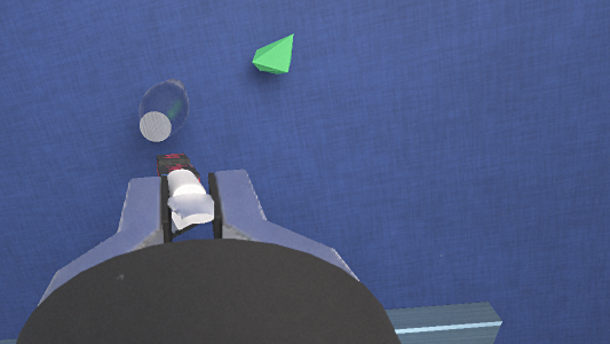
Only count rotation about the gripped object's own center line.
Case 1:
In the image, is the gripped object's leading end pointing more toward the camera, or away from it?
away
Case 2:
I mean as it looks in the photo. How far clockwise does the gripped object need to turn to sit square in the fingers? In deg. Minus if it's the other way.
-2
